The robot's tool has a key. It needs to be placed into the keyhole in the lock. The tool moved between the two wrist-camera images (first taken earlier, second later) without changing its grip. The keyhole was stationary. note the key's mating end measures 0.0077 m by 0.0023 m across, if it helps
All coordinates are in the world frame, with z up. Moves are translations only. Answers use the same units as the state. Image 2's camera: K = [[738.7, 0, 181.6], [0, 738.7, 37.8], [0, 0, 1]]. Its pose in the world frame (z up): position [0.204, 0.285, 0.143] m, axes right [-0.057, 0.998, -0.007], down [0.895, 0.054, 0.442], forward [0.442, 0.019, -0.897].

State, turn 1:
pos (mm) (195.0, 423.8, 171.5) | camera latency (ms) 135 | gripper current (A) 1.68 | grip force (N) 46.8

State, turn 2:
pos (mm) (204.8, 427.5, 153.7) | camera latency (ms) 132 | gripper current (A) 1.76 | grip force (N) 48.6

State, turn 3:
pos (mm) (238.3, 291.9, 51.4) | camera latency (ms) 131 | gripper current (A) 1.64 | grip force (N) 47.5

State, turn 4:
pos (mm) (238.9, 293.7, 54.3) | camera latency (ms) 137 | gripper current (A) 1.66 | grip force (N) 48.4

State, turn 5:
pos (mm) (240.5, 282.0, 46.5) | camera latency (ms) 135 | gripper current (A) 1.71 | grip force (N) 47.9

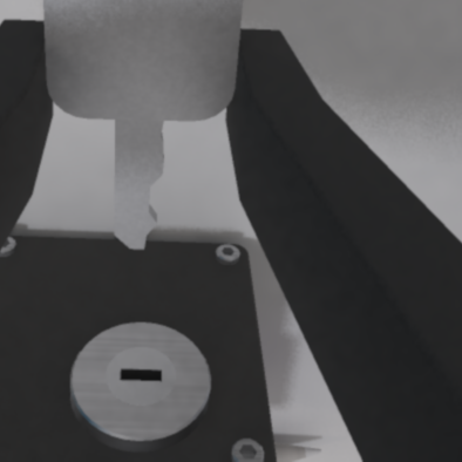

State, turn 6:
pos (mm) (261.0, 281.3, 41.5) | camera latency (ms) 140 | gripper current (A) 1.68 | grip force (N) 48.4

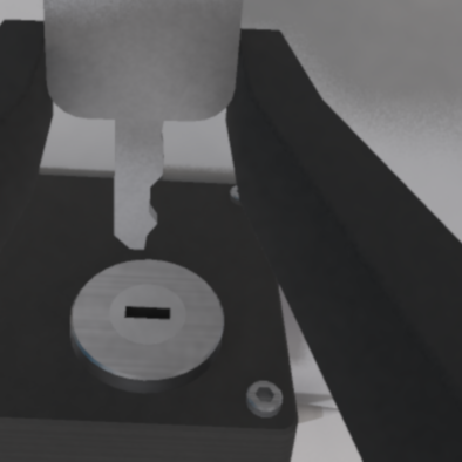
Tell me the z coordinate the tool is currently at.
41.5 mm
